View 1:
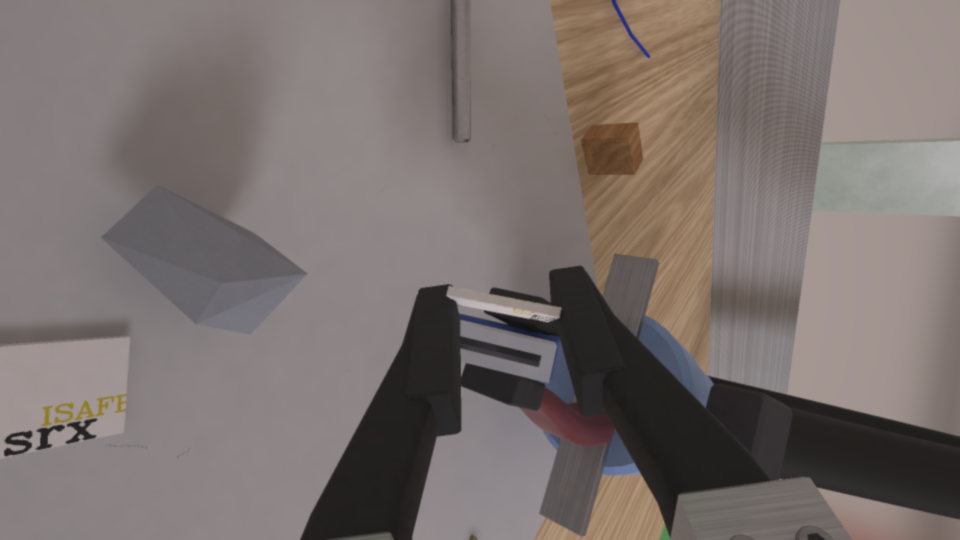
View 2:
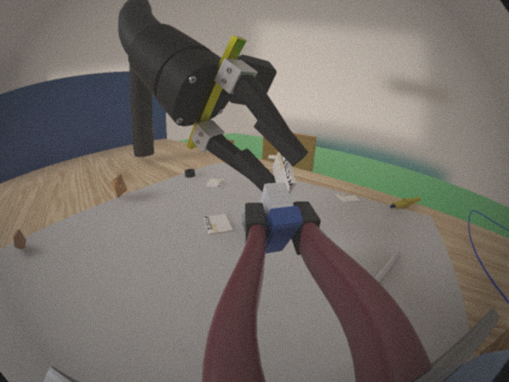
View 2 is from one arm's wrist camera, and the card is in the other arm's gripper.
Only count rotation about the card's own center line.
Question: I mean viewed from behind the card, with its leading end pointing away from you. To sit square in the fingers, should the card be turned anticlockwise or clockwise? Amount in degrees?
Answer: 19° anticlockwise
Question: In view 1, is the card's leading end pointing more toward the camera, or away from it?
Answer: Away
